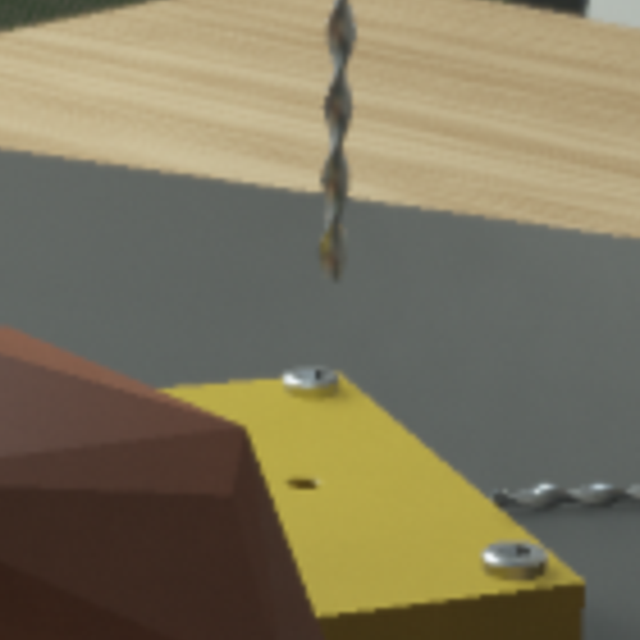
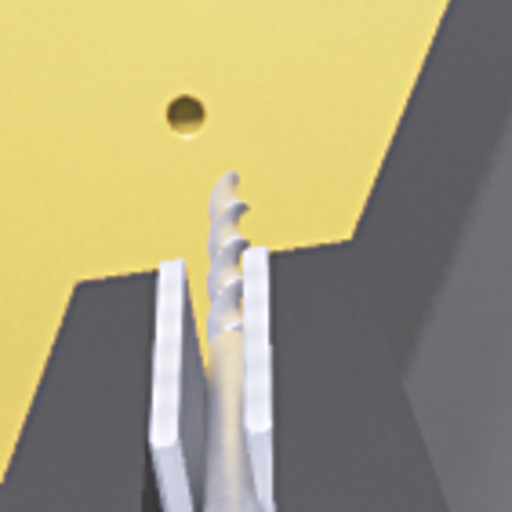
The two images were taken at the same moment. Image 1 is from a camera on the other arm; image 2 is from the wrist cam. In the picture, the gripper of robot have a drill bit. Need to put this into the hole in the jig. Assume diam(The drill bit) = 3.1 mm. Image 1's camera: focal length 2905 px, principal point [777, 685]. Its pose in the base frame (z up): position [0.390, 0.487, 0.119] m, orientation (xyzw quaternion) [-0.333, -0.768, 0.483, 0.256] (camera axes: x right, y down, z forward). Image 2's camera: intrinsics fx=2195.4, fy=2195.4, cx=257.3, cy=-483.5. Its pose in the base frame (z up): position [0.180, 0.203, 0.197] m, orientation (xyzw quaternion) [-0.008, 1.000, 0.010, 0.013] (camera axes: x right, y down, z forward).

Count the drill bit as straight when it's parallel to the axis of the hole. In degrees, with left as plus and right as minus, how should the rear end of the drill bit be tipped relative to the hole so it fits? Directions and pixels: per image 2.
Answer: +2°
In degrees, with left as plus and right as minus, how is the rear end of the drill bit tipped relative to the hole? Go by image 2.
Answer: -2°
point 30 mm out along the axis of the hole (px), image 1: [306, 215]
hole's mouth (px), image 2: [185, 116]
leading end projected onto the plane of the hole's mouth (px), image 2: [238, 106]
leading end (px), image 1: [331, 278]
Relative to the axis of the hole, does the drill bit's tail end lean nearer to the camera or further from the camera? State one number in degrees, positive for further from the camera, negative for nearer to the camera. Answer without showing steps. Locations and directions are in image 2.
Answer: -1
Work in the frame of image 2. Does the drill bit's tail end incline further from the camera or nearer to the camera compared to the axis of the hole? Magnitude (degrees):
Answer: 1° nearer
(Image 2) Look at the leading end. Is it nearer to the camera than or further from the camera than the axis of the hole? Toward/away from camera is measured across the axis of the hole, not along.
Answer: nearer
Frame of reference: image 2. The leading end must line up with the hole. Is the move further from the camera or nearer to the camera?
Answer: further
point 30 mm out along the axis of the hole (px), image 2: [162, 236]
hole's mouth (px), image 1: [304, 482]
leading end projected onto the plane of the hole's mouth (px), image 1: [329, 471]
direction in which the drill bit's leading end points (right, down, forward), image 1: [-0.09, 0.93, 0.37]
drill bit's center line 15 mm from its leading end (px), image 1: [337, 139]
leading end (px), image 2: [228, 189]
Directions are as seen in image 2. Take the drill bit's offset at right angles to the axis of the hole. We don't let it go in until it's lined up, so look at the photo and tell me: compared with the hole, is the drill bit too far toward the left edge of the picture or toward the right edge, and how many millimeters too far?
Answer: Toward the right edge, 4 mm
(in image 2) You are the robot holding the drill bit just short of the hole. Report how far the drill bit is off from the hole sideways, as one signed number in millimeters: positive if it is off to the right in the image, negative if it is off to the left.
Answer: +4 mm
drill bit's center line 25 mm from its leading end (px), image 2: [230, 310]
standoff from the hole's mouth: 22 mm
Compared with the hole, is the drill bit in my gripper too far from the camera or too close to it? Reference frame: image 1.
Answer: It's too far from the camera.
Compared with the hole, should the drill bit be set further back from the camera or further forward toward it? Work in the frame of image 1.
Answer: Further forward
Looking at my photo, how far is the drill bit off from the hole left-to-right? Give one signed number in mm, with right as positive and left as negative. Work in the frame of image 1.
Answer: +3 mm
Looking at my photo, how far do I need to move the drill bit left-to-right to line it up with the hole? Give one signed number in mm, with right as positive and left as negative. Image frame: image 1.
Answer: -3 mm
